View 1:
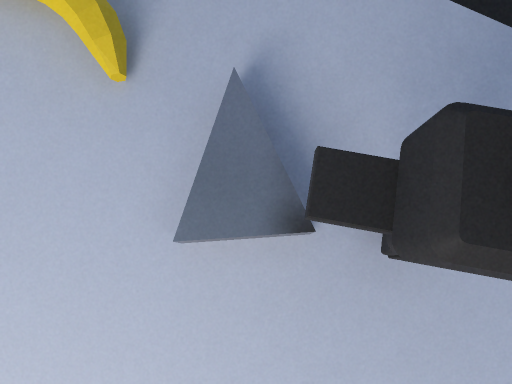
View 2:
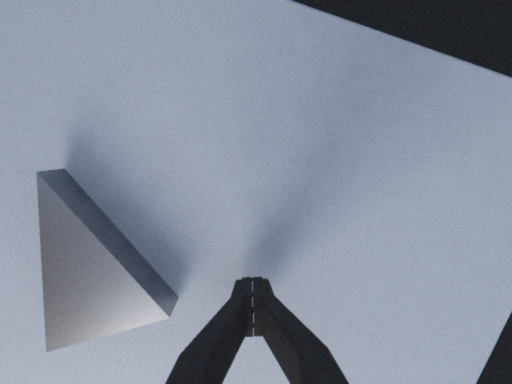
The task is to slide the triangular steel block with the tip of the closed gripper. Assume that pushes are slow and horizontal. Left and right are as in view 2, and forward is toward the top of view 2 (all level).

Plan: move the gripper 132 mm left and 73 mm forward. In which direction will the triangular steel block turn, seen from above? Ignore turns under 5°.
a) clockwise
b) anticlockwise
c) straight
b
